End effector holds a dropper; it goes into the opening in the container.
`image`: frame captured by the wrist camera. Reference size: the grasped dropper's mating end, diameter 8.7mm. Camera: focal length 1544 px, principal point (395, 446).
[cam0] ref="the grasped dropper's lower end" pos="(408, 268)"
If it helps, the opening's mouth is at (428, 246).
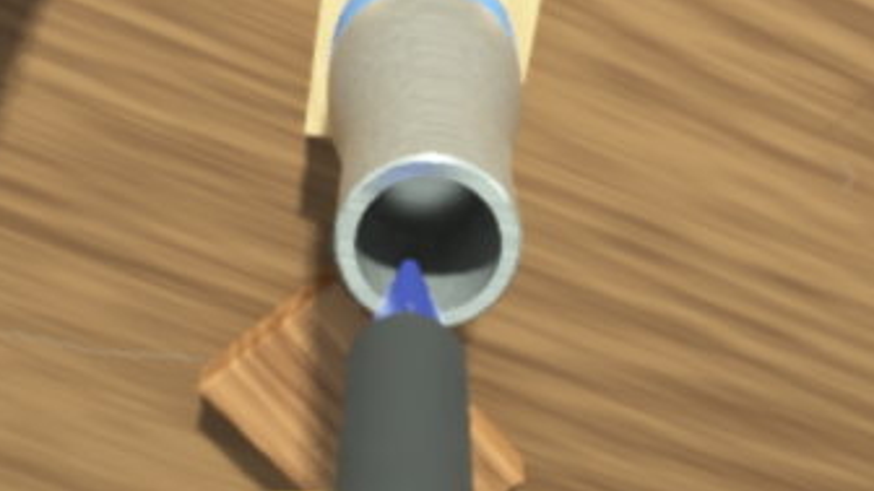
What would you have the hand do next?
It's lined up and straight, so guide it straight in.
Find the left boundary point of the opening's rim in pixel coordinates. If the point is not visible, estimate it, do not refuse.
(354, 247)
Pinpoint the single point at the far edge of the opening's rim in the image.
(428, 313)
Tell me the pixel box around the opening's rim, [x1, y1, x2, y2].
[354, 175, 502, 313]
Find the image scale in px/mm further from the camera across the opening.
9.6
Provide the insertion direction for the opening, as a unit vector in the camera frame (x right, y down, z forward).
[0.01, -0.49, 0.87]
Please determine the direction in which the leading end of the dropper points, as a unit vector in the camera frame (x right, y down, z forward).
[0.02, -0.49, 0.87]
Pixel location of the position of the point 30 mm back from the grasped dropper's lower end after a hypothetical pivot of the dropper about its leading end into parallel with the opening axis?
(408, 418)
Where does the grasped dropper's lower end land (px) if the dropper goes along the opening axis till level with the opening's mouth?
(409, 254)
